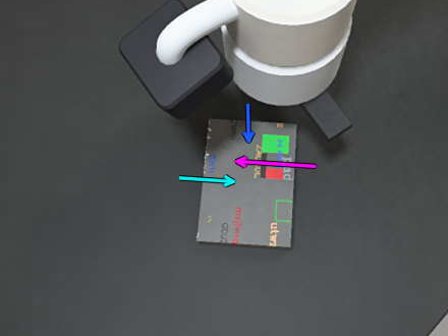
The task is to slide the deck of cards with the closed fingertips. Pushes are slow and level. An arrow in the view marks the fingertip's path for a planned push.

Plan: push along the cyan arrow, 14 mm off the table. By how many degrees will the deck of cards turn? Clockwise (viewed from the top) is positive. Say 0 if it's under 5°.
0
